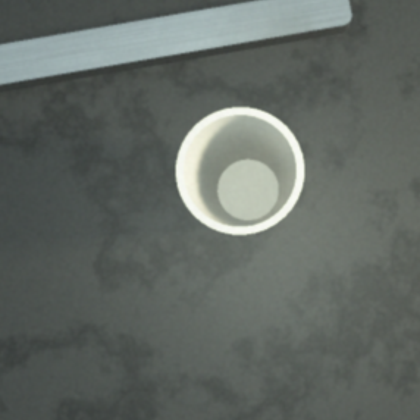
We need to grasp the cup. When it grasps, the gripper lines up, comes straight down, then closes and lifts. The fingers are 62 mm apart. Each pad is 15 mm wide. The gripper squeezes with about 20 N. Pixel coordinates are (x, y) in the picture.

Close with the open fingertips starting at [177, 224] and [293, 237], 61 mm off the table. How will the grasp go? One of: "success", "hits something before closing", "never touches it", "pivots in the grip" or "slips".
slips
